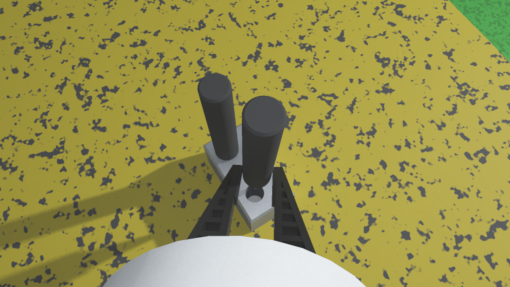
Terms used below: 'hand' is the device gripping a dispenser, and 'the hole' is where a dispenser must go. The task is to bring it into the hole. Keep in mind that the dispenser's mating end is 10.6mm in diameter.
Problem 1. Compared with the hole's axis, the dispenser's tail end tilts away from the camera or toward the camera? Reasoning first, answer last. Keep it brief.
If it were straight, the dispenser would be seen about 16° from end-on
It's seen about 13° from end-on
Its tail end leans 16 - 13 = 3° toward the camera, so its tip points away from the camera
So: Toward

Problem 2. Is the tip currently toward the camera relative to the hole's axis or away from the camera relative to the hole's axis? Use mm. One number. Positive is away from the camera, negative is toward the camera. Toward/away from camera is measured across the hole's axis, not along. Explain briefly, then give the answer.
Tip at (255, 187), hole at (254, 193)
Gap along the axis ≈ 1.6 mm
Pushed straight in, it lands at (255, 188)
Its miss has a component of 5.1 px away from the camera
Scale that way ≈ 1.63 px/mm
Offset = 5.1 / 1.63 = 3.1 mm
So: 3.1

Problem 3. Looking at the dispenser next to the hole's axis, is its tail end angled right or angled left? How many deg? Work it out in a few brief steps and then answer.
Tip at (255, 187)
50 mm back along its center line: (258, 162)
If it were straight, that would be at (255, 158)
The difference has a component of 3.2 px right
At about 2.13 px/mm, that's 3.2 / 2.13 = 1.5 mm
Its tail end leans asin(1.5 / 50) = 2° that way, so its tip points left
So: Right, 2 degrees
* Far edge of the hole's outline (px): (254, 183)
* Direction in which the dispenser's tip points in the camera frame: [-0.02, 0.34, 0.94]
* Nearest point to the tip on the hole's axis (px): (254, 192)
